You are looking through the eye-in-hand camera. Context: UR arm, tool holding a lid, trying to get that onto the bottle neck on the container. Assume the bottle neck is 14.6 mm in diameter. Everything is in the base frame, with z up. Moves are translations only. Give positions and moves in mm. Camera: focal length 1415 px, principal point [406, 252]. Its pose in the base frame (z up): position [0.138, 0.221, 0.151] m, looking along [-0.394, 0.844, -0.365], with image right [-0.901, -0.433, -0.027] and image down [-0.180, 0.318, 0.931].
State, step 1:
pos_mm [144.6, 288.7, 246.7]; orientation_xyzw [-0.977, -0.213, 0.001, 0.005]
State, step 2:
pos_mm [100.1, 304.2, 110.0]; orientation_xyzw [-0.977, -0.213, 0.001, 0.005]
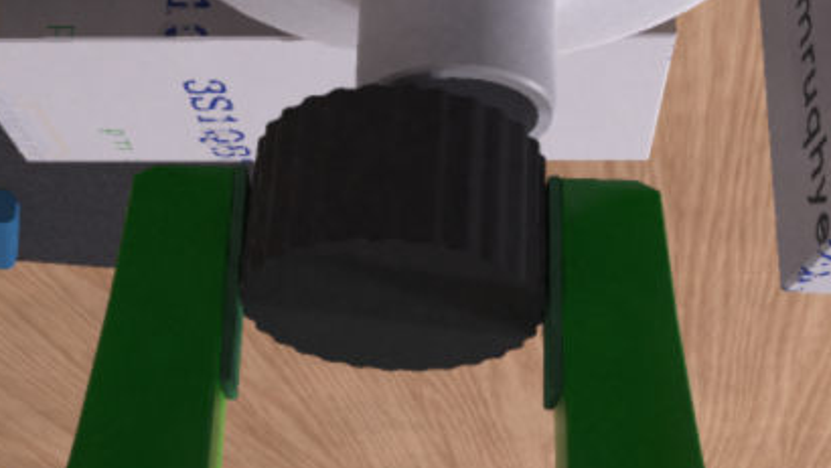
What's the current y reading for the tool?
304.2 mm

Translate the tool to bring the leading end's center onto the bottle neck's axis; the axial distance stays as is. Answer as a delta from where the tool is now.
[-3.2, -2.1, 0.0]

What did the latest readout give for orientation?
[-0.977, -0.213, 0.001, 0.005]
